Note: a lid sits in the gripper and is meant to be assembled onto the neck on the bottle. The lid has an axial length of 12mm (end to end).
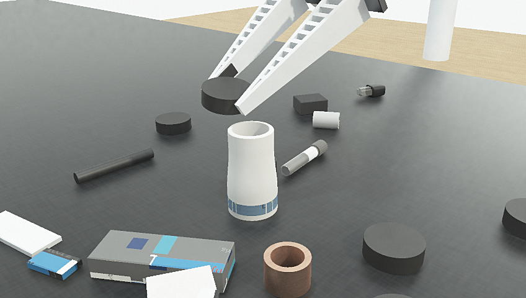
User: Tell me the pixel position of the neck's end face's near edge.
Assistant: [251, 137]
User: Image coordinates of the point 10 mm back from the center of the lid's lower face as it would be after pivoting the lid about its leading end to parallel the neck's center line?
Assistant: [226, 89]
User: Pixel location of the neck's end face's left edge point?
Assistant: [228, 129]
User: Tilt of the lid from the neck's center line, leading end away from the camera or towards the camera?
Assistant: away
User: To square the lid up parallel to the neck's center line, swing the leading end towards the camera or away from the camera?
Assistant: towards
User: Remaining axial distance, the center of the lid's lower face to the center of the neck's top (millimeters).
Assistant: 11.0 mm
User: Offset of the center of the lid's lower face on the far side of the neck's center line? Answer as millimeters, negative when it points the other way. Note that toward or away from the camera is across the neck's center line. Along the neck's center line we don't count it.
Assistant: 24.3
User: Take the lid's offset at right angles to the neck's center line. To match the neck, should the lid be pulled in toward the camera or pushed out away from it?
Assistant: Pulled in
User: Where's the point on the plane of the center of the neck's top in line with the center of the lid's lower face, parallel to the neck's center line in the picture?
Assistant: [227, 117]
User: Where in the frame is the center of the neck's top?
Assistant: [250, 128]
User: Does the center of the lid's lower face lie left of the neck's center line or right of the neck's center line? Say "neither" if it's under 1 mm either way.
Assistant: left
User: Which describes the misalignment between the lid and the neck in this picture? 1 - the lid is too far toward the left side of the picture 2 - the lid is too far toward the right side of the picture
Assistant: 1
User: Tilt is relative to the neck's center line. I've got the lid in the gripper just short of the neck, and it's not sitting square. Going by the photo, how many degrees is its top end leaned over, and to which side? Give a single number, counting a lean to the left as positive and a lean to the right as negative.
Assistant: -6°
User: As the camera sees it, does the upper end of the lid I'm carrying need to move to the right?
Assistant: No
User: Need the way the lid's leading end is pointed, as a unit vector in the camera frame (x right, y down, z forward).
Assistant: [-0.09, 0.83, 0.54]
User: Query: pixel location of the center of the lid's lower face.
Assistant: [226, 102]
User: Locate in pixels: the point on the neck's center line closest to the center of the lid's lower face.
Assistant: [250, 113]
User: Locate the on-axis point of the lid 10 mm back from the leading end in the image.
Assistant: [227, 90]
